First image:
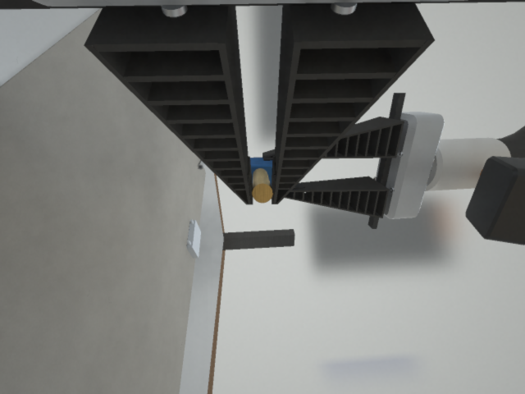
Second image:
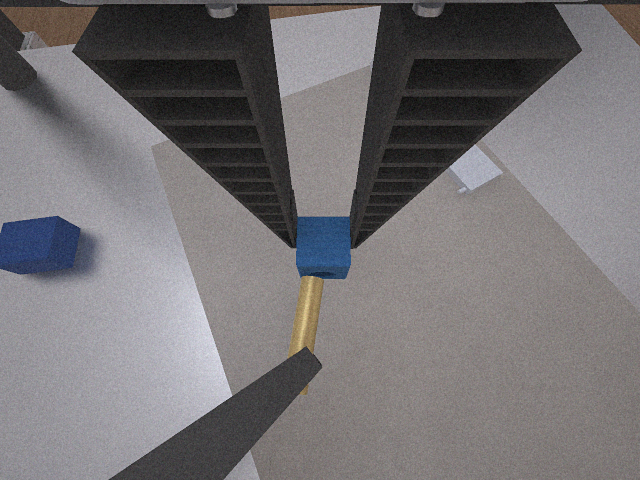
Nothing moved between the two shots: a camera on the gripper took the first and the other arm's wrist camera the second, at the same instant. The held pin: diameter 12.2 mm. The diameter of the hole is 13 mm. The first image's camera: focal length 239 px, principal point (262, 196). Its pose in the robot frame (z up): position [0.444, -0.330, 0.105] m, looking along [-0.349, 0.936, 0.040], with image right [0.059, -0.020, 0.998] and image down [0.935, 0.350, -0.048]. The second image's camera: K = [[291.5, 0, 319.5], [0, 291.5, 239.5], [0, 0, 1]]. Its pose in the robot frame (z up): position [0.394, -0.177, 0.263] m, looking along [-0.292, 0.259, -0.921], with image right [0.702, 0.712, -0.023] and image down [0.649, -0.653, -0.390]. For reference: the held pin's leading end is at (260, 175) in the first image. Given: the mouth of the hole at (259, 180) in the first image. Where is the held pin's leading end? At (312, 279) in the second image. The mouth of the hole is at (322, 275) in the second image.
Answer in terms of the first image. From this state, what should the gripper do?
Tilt the held pin's rear end 8° to the far side, pivoting on its tip. Shift the held pin 1 mm left and 5 mm to the far side. Then push it straight in.

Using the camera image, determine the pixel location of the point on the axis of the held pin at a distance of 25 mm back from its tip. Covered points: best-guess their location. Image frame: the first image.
(261, 182)

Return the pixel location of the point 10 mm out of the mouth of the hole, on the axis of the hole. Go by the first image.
(258, 185)

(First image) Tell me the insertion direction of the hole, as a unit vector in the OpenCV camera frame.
[-0.01, -0.41, 0.91]

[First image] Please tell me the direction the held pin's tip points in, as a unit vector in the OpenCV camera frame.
[-0.03, -0.28, 0.96]

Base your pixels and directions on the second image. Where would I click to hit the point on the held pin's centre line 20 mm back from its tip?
(306, 316)

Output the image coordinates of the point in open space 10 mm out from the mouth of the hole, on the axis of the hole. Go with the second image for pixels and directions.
(322, 293)

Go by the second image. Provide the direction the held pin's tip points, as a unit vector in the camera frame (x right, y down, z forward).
[0.15, -0.92, 0.37]

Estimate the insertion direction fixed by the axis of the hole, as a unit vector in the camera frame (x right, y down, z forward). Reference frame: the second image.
[0.01, -0.94, 0.34]

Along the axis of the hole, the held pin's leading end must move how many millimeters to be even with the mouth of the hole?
2 mm

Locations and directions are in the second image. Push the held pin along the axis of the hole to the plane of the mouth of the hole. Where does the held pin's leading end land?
(312, 274)

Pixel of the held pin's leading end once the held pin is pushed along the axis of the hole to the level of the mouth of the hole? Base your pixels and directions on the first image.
(260, 174)
